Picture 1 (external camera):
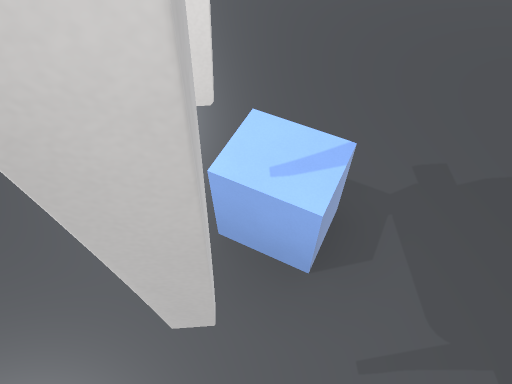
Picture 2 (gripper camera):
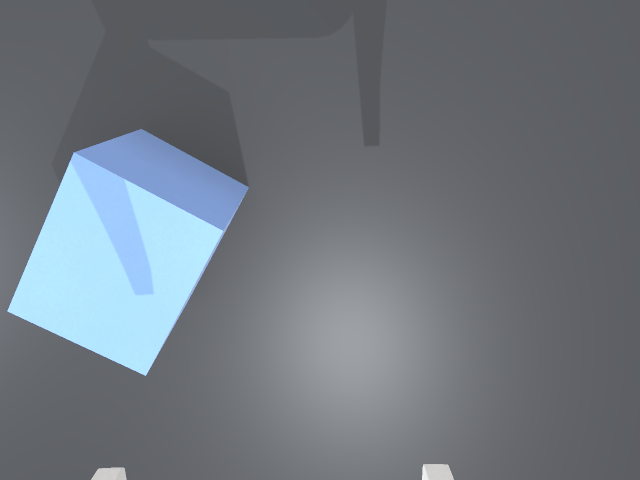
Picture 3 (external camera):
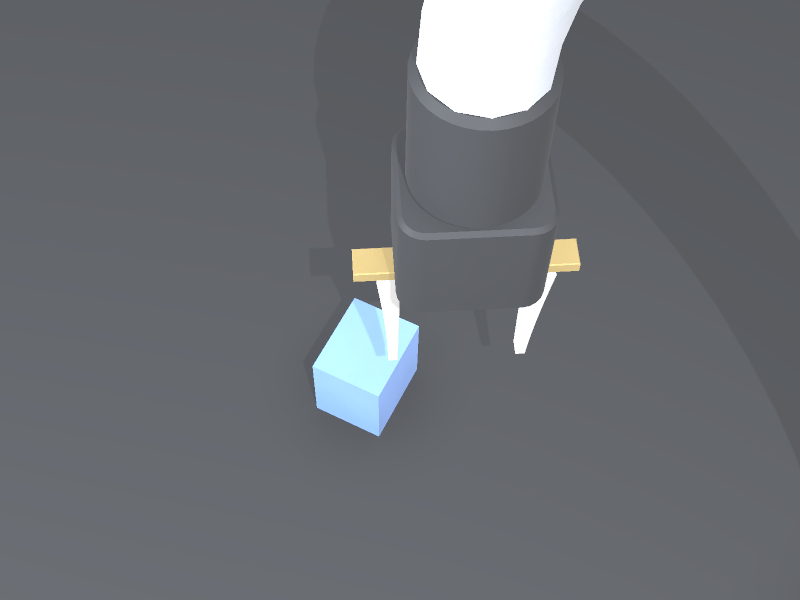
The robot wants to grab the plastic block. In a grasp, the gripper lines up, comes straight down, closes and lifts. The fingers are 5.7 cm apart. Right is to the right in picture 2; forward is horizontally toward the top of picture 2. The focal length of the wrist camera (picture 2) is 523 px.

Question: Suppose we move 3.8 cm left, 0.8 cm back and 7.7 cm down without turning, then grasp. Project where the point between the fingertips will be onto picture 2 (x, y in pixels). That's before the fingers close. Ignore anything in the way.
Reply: [182, 326]

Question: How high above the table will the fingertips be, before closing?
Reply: 1.2 cm

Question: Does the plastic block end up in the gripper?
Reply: No
